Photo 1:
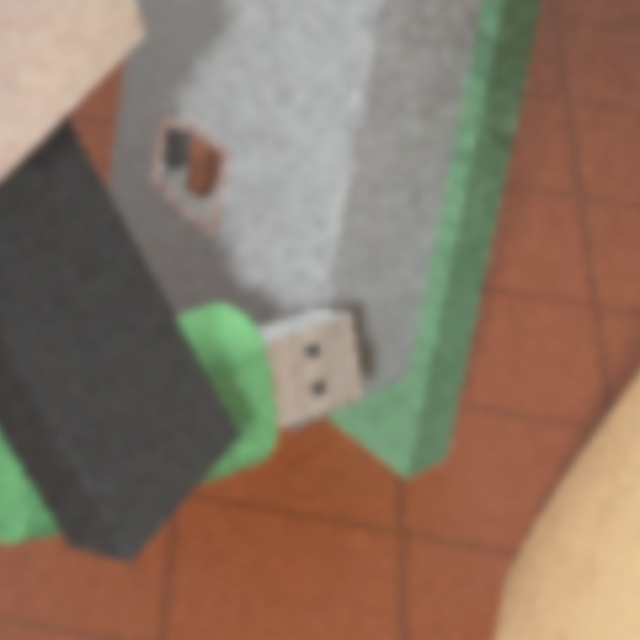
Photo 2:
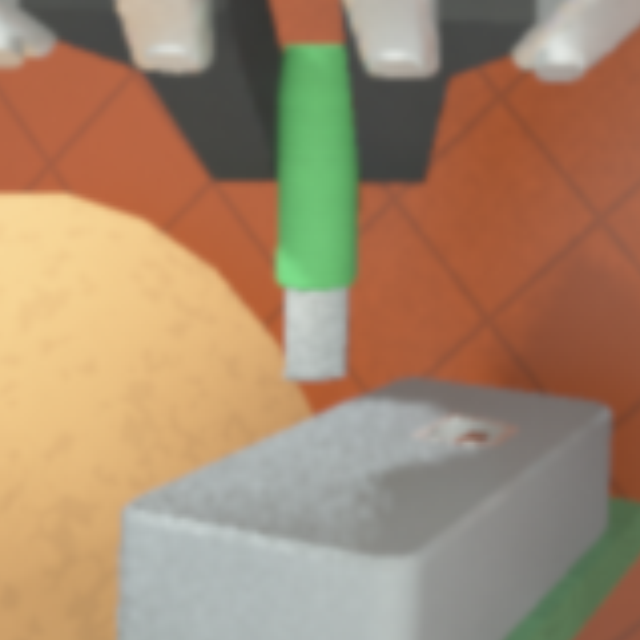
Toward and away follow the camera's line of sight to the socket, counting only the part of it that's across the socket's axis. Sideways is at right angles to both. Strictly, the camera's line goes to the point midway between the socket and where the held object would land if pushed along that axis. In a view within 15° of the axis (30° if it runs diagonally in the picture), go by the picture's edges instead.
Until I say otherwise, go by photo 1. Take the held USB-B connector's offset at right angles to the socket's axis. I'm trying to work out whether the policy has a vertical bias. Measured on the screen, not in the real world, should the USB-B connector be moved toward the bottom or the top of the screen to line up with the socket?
Top
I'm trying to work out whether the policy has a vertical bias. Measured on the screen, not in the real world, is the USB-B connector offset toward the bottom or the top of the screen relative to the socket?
Bottom
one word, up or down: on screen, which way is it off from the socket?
down
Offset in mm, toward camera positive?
13 mm
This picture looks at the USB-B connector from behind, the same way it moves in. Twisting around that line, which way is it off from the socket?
Counterclockwise.
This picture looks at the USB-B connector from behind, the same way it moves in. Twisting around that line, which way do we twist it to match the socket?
Clockwise.
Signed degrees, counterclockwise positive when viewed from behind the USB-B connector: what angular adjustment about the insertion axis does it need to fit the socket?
-27
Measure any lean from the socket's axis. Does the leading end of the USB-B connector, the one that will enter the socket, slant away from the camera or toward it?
away
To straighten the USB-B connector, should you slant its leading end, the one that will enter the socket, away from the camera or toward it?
toward
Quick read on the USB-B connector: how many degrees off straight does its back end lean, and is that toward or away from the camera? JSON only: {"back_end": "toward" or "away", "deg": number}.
{"back_end": "toward", "deg": 2}
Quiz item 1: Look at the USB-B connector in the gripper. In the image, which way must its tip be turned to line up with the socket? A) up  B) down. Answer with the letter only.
A
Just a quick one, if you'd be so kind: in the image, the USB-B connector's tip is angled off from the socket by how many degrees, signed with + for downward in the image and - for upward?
+3°
